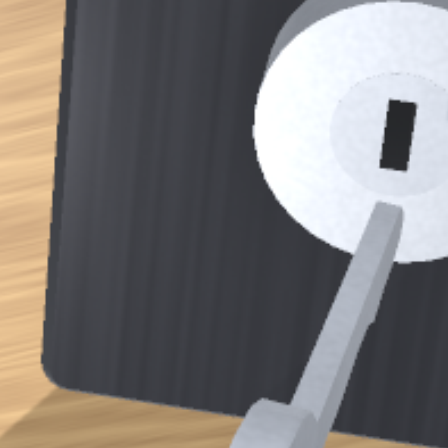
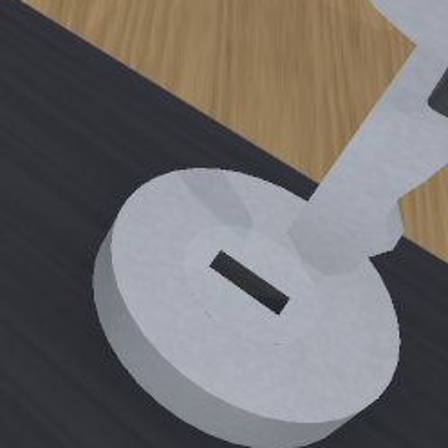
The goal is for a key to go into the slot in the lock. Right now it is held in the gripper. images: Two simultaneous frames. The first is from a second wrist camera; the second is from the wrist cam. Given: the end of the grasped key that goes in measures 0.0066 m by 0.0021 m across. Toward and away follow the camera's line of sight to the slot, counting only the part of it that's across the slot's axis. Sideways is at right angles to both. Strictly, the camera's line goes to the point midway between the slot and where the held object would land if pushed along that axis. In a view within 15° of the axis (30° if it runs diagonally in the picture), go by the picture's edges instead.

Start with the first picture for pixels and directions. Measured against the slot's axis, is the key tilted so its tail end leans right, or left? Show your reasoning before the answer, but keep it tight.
Tip at (390, 221)
20 mm back along its center line: (337, 355)
If it were straight, that would be at (376, 373)
The difference has a component of 40.3 px left
At about 13.73 px/mm, that's 40.3 / 13.73 = 2.9 mm
Its tail end leans asin(2.9 / 20) = 8° that way, so its tip points right
So: left

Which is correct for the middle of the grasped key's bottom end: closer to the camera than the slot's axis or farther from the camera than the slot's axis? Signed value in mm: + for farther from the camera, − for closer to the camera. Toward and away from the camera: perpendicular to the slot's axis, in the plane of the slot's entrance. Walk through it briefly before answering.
The first picture: tip at (390, 221), slot at (398, 135)
The second picture: tip at (319, 260), slot at (248, 282)
Let g be the gap along the axis, d the offset away from the first picture's camera, and s the offset to the right in the first picture
s ≈ 0.1 mm
In the first picture it looks 7.2 mm out along the axis: 0.49 g + 0.87 d = 7.2
In the second picture it looks 3.1 mm across the axis (right is positive): 0.99 d - 0.1 s = 3.1
Solving: g = 9.1 mm, d = 3.1 mm
So: +3.1

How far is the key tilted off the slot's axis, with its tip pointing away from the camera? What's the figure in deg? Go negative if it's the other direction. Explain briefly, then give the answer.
If it were straight, the key would be seen about 33° from end-on
It's seen about 31° from end-on
Its tail end leans 33 - 31 = 2° closer to the camera, so its tip points farther from the camera
So: +2

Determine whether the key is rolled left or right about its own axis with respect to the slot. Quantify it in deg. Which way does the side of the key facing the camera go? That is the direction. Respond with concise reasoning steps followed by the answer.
Across its tip, its midline runs from (378, 218) to (402, 224)
Matched to the slot, that would run from (378, 218) to (402, 224)
So it's rolled about 0°
So: 0°
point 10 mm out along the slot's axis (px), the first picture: (392, 194)
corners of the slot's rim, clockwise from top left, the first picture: (389, 98), (417, 102), (407, 171), (379, 167)
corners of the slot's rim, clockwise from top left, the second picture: (220, 249), (290, 298), (278, 316), (208, 266)
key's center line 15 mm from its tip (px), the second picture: (377, 189)
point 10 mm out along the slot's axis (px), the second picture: (287, 235)
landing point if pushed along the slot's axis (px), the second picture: (280, 302)
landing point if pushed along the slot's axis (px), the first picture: (396, 165)
